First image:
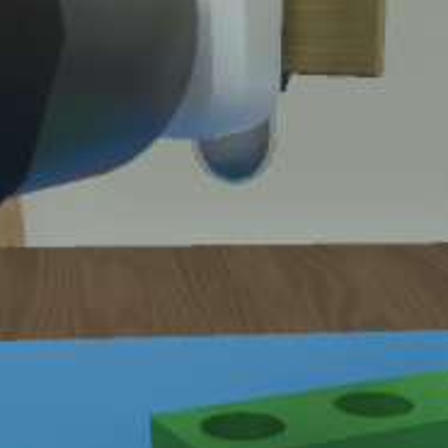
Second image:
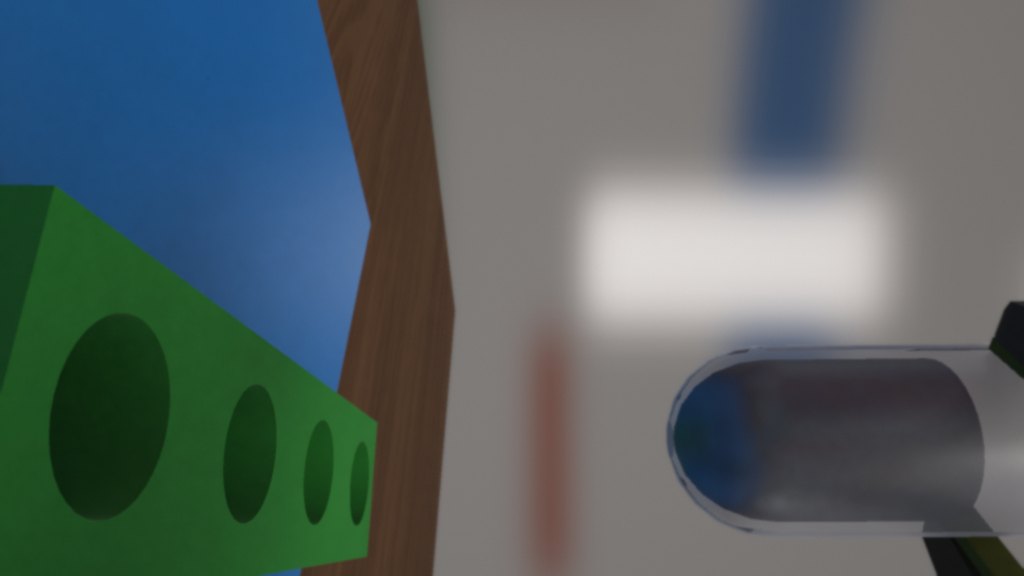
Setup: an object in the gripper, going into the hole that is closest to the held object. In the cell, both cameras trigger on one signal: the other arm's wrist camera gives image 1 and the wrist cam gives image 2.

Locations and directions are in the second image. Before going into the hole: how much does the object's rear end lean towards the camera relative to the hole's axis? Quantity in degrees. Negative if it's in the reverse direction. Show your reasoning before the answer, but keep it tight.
Tip at [669, 439]
30 mm back along its center line: [930, 437]
If it were straight, that would be at [929, 442]
The difference has a component of 1.8 px closer to the camera
At about 5.0 px/mm, that's 1.8 / 5.0 = 0.4 mm
Its rear end leans asin(0.4 / 30) = 1° that way, so its tip points farther from the camera
Answer: 1
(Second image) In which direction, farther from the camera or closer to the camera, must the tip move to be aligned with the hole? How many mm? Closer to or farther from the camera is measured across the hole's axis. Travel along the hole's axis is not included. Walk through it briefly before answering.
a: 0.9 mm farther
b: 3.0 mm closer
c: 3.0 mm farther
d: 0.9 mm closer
The second image: tip at [669, 439], hole at [118, 413]
The first image: tip at [235, 182], hole at [242, 426]
Let g be the gap along the axis, d the offset away from the second image's camera, and s the offset downward in the second image
s ≈ 2.3 mm
In the second image it looks 56.5 mm out along the axis: 0.86 g + 0.5 d - 0.01 s = 56.5
In the first image it looks -1.2 mm across the axis (right is positive): 0.83 d + 0.56 s = -1.2
Solving: g = 67.5 mm, d = -3.0 mm
Answer: c
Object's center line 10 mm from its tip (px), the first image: [233, 141]
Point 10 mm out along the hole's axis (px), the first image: [242, 392]
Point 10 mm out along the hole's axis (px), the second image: [198, 414]
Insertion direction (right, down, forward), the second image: [-1.00, -0.01, 0.02]
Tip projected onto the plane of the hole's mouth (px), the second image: [101, 433]
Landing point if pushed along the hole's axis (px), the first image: [238, 430]
